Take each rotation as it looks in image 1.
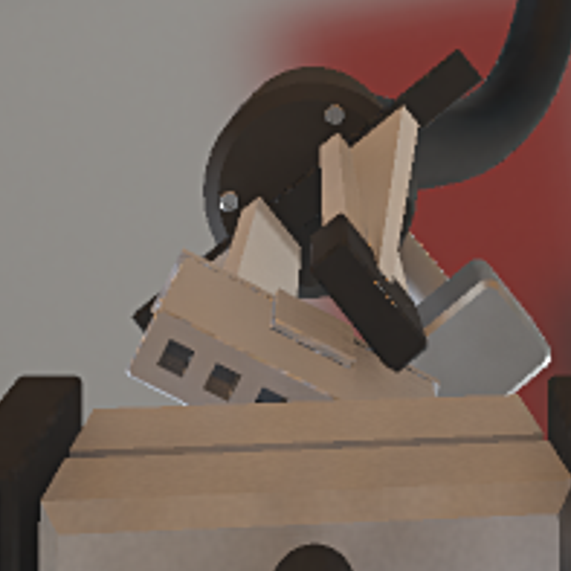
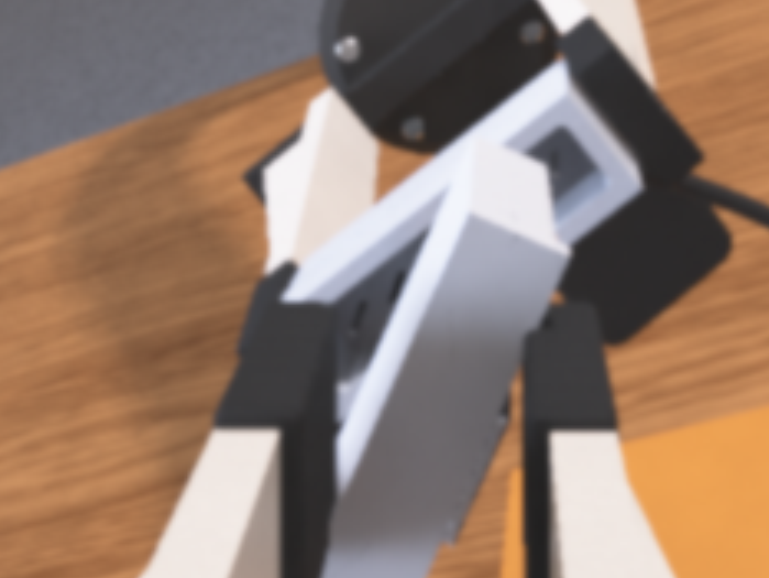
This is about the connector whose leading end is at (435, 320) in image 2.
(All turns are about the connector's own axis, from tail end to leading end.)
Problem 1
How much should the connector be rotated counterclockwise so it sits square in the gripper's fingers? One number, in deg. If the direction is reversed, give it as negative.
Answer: -24

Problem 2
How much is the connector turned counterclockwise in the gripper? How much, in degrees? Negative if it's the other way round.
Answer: 24

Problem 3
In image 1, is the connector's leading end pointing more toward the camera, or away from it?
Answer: Toward
